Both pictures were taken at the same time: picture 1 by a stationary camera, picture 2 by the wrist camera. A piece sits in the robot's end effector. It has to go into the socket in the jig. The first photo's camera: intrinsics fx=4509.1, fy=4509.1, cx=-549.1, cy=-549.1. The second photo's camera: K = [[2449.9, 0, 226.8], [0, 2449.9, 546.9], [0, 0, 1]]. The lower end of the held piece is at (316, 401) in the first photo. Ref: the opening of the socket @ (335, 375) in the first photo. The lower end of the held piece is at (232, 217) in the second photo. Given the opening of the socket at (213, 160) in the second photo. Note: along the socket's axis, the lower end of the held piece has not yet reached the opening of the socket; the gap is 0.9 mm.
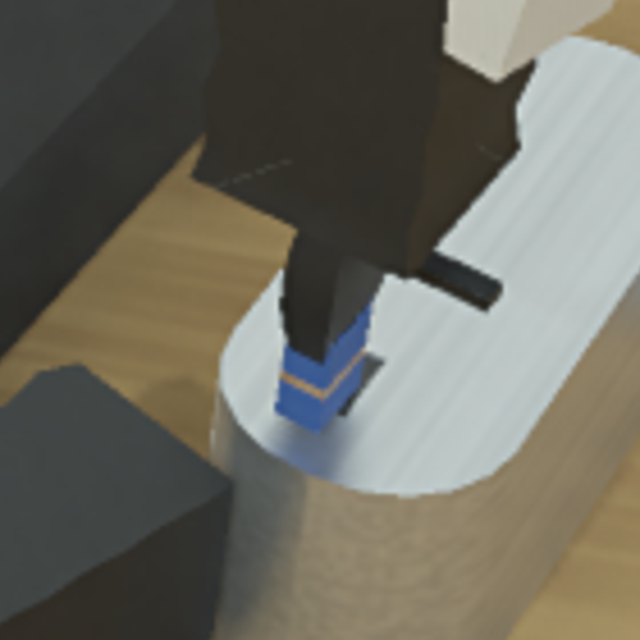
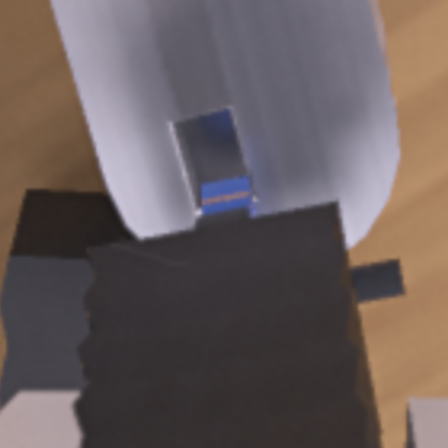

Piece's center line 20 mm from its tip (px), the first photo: (353, 179)
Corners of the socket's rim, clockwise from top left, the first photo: (327, 336), (383, 360), (343, 414), (286, 390)
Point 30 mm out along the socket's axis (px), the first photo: (388, 29)
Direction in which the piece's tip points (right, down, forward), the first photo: [-0.02, 0.84, 0.53]
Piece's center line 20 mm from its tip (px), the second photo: (237, 333)
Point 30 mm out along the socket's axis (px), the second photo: (203, 326)
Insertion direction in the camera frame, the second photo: [0.01, -0.47, 0.88]
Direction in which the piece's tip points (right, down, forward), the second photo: [-0.01, -0.49, 0.87]
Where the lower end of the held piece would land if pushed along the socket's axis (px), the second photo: (232, 213)
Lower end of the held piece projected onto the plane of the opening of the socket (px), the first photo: (314, 410)
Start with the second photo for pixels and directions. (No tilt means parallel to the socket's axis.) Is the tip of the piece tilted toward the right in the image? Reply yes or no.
no
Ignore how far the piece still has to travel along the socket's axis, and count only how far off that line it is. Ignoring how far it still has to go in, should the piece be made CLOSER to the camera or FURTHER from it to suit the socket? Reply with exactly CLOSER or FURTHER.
CLOSER
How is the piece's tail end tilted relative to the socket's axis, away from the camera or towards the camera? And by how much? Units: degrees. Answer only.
1.2 degrees away
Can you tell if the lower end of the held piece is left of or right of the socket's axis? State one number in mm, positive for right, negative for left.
+1.6
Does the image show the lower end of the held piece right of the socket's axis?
Yes
